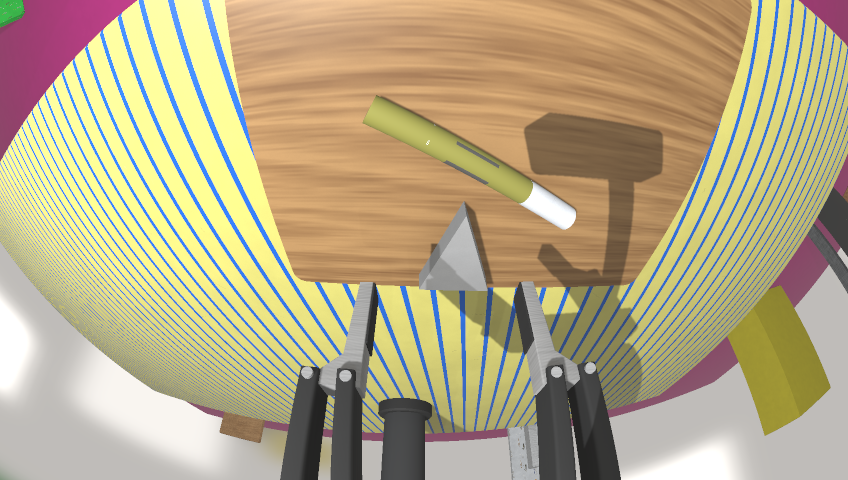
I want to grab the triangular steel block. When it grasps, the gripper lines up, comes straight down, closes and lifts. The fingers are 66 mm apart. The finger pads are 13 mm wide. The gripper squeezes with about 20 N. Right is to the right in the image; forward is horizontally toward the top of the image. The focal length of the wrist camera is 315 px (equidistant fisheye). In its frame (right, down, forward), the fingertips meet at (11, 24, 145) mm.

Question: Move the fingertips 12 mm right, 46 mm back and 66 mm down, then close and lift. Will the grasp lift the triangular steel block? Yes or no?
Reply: Yes
